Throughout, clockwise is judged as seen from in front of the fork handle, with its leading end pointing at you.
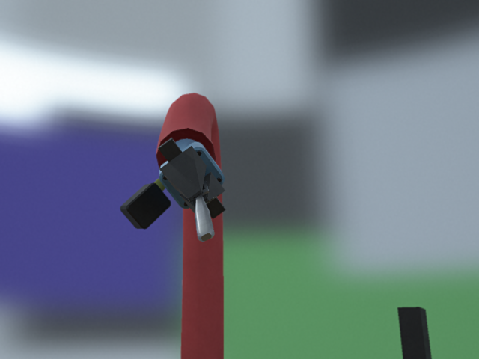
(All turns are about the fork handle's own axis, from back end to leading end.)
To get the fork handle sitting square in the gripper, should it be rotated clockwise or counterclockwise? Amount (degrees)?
counterclockwise, 12 degrees
